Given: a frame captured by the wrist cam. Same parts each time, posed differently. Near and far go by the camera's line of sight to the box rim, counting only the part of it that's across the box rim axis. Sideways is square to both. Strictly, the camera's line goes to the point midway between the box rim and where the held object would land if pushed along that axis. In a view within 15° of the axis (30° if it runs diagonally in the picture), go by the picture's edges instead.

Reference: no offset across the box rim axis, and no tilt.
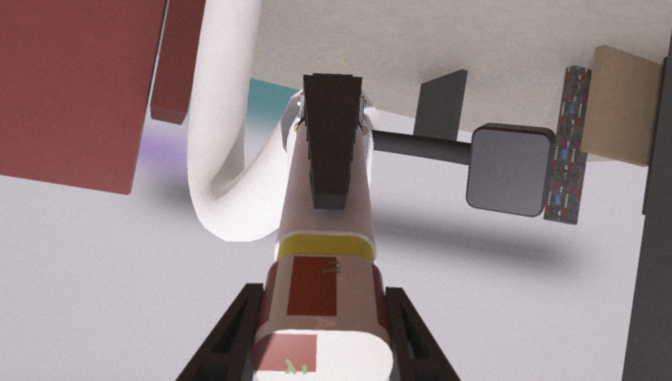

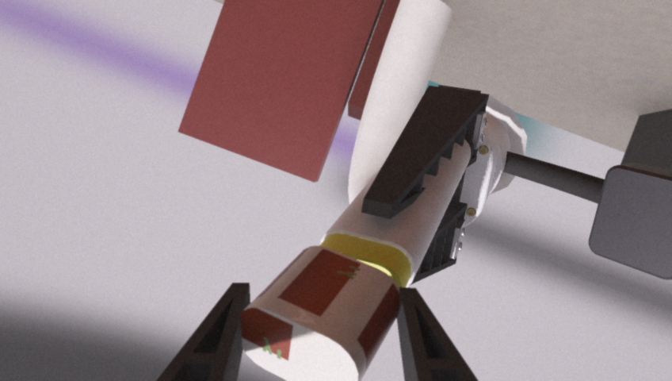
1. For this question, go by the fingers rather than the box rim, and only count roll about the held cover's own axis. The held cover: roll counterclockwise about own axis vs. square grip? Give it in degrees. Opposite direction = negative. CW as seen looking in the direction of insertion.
-6.5

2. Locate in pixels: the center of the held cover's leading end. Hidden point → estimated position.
(347,284)

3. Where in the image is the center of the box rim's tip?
(353,278)

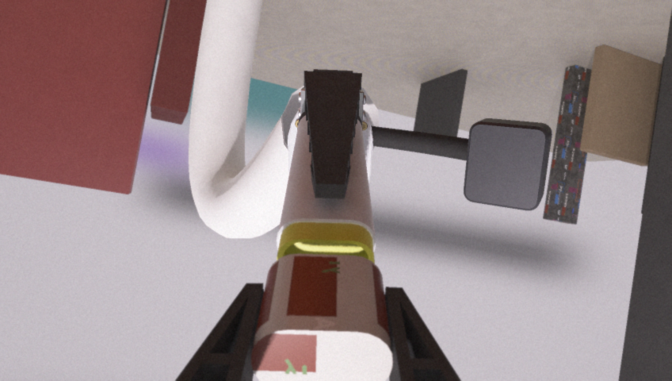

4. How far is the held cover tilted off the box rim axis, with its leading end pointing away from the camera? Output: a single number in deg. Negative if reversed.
-0.2

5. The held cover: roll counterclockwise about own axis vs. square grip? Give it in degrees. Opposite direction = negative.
0.0

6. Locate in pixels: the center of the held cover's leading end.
(324,282)

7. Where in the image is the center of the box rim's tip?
(325,262)

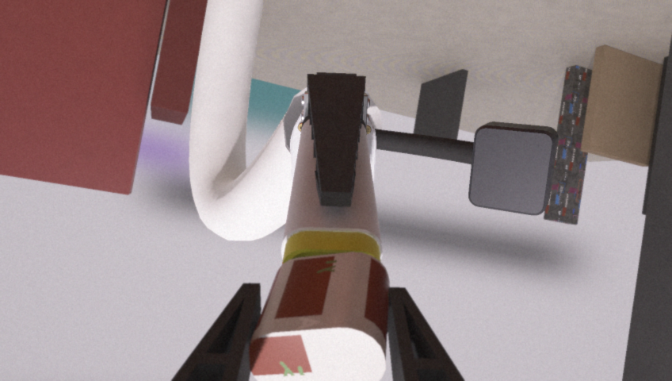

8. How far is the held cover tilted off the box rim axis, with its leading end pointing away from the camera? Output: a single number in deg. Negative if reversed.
-0.2

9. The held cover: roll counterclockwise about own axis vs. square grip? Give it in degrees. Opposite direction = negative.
+13.9

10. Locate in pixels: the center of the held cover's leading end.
(331,282)

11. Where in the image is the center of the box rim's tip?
(331,272)

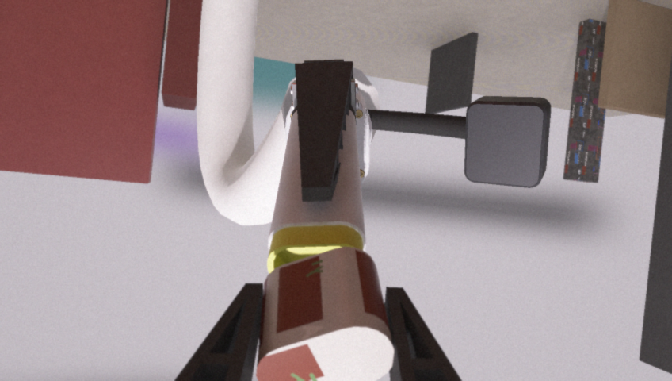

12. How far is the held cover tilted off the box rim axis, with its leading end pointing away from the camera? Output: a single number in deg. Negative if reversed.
0.0

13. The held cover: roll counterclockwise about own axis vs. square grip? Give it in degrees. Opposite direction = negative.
+21.1

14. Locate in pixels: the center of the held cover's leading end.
(320,281)

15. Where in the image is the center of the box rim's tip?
(316,265)

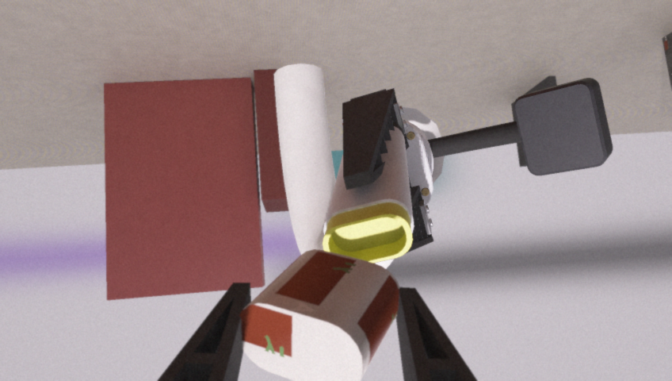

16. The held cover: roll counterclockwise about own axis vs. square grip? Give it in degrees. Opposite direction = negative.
-0.3

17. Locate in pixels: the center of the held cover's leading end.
(346,285)

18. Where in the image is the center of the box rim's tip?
(367,241)

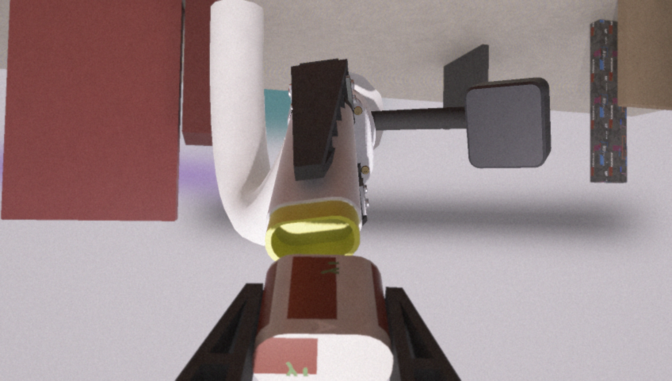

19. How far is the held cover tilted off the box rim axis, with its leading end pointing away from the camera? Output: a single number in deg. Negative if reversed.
-1.9

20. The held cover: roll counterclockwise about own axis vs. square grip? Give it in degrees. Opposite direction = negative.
0.0

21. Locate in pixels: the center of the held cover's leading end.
(323,281)

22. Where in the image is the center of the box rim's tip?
(312,241)

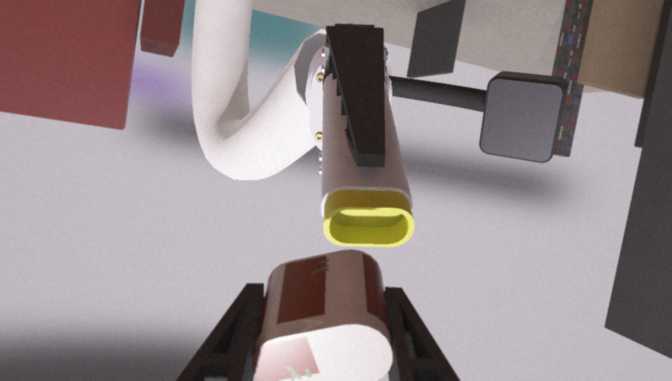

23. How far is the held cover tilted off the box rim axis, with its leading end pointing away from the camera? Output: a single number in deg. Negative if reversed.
+7.5

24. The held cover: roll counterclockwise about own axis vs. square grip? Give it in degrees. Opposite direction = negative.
+16.2

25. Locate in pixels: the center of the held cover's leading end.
(324,282)

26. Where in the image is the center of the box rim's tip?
(368,227)
